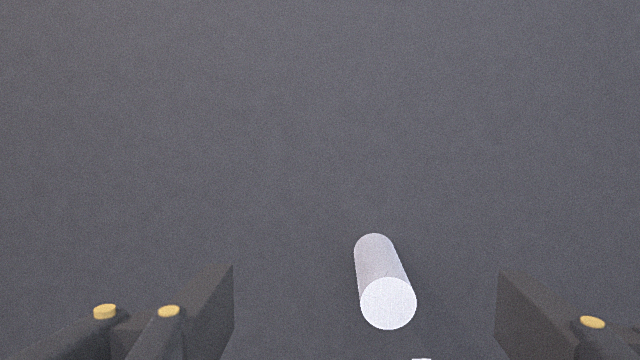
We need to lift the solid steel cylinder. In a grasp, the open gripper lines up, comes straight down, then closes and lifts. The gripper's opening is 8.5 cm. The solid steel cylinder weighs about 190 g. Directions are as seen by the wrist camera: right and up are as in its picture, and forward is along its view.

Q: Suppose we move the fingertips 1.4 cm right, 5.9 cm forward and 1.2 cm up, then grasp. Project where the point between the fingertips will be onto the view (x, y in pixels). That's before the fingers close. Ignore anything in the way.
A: (380, 238)

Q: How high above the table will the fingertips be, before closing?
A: 3.3 cm

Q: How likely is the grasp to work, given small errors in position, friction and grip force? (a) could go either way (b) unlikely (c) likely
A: a
